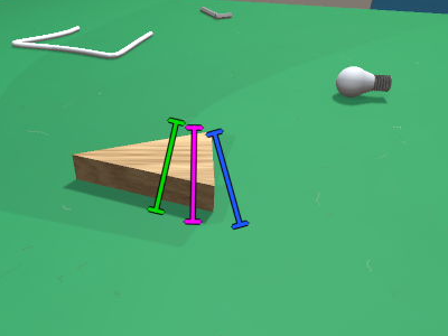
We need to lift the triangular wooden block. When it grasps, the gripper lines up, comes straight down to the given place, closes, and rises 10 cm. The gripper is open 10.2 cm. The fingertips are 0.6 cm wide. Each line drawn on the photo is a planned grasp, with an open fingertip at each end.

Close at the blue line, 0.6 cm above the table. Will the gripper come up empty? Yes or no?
Yes
